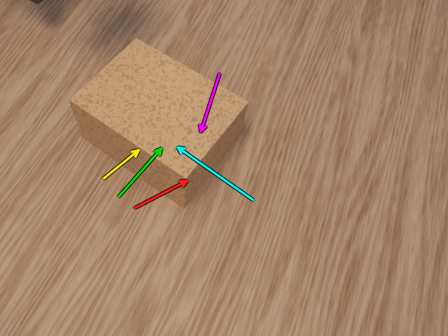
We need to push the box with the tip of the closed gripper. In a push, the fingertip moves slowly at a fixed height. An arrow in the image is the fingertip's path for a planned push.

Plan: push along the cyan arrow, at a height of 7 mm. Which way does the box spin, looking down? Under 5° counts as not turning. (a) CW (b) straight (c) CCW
b
